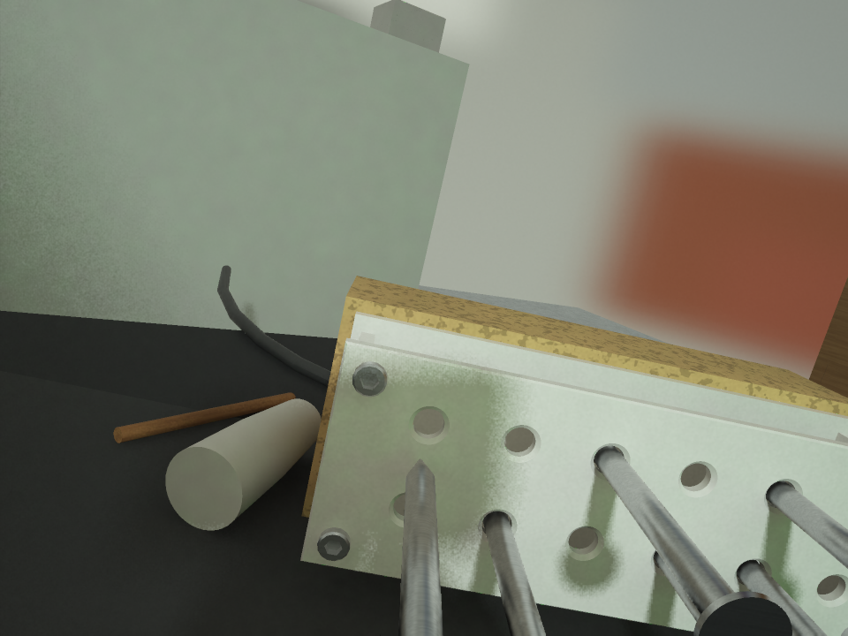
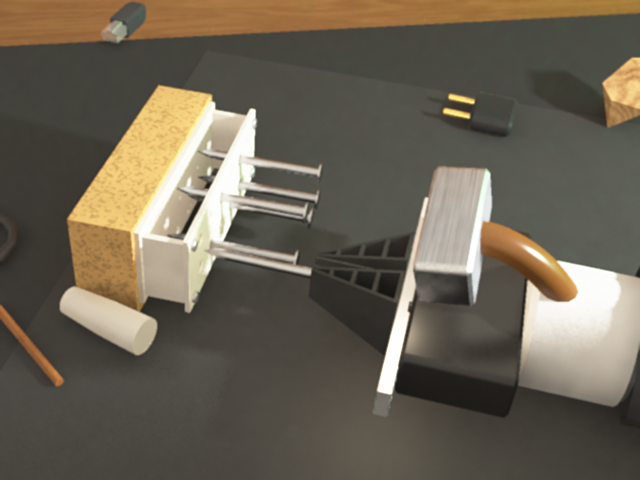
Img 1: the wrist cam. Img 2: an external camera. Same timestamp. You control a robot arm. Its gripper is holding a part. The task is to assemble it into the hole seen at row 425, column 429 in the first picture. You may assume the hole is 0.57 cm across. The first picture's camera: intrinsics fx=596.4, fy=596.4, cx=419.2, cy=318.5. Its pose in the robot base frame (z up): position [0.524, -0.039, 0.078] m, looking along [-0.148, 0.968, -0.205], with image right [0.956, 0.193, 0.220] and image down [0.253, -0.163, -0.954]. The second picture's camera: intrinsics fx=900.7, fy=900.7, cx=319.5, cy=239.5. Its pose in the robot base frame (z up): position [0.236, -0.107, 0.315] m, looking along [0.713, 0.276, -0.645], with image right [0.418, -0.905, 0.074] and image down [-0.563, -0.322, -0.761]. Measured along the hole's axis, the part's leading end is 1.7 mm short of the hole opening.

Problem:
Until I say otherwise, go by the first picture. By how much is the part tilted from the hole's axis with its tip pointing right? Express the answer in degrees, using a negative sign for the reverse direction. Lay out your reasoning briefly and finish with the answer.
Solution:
Tip at (420, 460)
30 mm back along its center line: (420, 563)
If it were straight, that would be at (427, 565)
The difference has a component of 6.7 px left
At about 7.76 px/mm, that's 6.7 / 7.76 = 0.9 mm
Its back end leans asin(0.9 / 30) = 2° that way, so its tip points right
=> +2
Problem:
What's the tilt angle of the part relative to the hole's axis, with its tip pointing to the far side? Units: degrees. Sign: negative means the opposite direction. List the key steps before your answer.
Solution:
If it were straight, the part would be seen about 26° from end-on
It's seen about 25° from end-on
Its back end leans 26 - 25 = 1° to the near side, so its tip points to the far side
=> +1
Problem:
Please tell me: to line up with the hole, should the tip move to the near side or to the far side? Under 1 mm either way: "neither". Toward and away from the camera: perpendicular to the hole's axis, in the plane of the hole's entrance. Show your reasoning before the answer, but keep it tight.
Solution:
The first picture: tip at (420, 460), hole at (429, 425)
The second picture: tip at (204, 250), hole at (200, 239)
Let g be the gap along the axis, d the offset away from the first picture's camera, and s the offset to the right in the first picture
s ≈ -2.1 mm
In the first picture it looks 6.0 mm out along the axis: 0.39 g + 0.92 d + 0.02 s = 6.0
In the second picture it looks 2.6 mm out along the axis: 0.97 g + 0.2 d + 0.12 s = 2.6
Solving: g = 1.7 mm, d = 5.8 mm
=> near side
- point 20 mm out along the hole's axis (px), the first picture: (435, 479)
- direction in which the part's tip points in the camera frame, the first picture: [0.00, -0.21, 0.98]
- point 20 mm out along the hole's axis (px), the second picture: (241, 247)
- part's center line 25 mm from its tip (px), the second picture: (254, 261)
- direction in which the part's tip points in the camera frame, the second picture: [-0.97, -0.20, 0.13]
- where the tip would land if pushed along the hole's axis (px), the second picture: (200, 249)
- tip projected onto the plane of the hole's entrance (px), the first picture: (420, 456)
